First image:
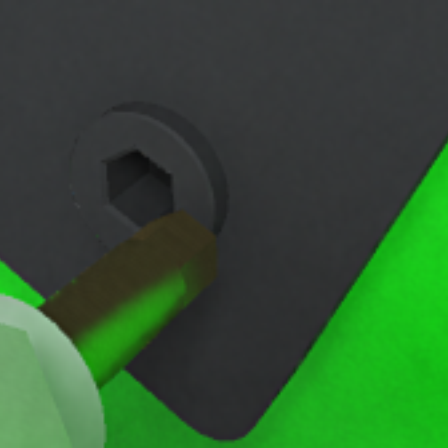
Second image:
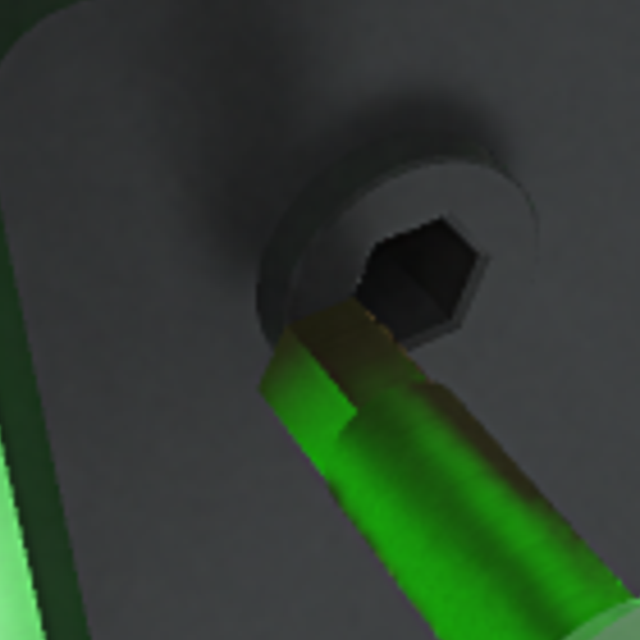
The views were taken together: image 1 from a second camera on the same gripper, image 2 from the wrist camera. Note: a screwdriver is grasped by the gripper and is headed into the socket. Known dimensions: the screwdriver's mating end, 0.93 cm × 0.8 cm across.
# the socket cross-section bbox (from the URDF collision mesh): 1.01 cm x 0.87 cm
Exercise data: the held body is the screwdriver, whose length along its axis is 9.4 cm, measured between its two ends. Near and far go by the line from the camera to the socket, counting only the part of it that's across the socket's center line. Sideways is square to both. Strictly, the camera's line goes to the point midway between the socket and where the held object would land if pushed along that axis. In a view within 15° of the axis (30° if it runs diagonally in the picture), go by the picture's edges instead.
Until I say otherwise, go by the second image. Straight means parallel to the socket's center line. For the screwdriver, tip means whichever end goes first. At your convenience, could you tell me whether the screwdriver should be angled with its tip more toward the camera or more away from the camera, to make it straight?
Away

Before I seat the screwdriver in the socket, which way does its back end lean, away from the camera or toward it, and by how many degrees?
Away from the camera, by 2 degrees.

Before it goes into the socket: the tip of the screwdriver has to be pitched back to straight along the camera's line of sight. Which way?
Away from the lens

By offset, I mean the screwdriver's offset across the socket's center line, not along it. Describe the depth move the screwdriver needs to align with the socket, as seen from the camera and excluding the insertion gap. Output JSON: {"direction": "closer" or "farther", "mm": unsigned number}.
{"direction": "farther", "mm": 4}

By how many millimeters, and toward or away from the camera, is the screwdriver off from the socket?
4 mm toward the camera.

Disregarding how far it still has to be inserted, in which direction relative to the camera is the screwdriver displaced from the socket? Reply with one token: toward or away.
toward

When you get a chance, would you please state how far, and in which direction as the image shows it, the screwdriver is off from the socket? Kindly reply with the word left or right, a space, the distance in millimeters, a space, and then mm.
left 7 mm

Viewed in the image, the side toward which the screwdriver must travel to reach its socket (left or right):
Right
